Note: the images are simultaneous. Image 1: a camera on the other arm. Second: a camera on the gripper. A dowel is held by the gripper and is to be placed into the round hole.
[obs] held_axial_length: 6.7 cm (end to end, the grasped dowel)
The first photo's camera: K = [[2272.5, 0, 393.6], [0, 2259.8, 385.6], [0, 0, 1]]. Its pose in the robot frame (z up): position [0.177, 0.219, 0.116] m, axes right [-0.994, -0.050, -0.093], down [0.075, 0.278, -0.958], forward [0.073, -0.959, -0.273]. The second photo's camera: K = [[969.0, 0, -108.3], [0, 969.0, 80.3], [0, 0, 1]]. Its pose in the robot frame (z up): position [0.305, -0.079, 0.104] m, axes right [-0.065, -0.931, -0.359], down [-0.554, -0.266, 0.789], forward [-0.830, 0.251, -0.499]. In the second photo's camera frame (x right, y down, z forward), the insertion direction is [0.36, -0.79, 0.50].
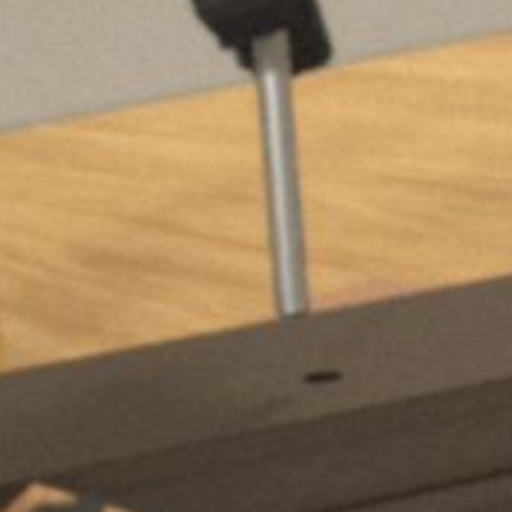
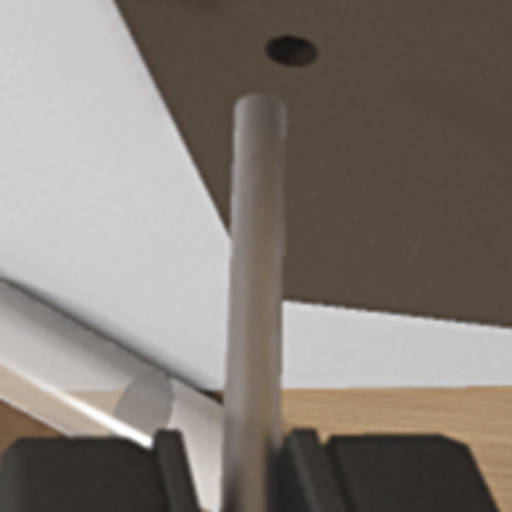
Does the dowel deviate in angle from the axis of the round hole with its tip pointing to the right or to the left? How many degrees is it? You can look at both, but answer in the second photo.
Left, 8°

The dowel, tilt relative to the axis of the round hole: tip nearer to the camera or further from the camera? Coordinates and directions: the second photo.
Nearer

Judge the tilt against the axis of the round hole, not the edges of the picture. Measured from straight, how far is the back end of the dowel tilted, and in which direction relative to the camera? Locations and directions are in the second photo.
2°, away from the camera

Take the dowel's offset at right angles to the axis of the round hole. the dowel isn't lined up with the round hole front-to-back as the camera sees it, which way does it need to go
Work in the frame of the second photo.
back, away from the camera

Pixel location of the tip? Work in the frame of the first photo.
(292, 316)

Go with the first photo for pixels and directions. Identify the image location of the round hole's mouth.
(322, 377)

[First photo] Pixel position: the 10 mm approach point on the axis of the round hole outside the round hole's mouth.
(314, 310)

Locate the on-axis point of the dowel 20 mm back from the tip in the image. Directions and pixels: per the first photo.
(281, 175)

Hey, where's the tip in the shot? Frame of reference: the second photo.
(260, 101)

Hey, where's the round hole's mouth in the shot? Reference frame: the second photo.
(291, 51)

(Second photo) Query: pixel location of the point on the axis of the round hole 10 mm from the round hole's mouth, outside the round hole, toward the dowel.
(277, 122)

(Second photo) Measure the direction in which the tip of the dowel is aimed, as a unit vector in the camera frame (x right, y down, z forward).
[0.22, -0.82, 0.52]

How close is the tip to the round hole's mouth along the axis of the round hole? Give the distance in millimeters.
9.9 mm

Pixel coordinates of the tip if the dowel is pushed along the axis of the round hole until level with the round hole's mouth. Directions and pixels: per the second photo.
(275, 30)

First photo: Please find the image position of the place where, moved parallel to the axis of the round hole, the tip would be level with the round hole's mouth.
(300, 383)
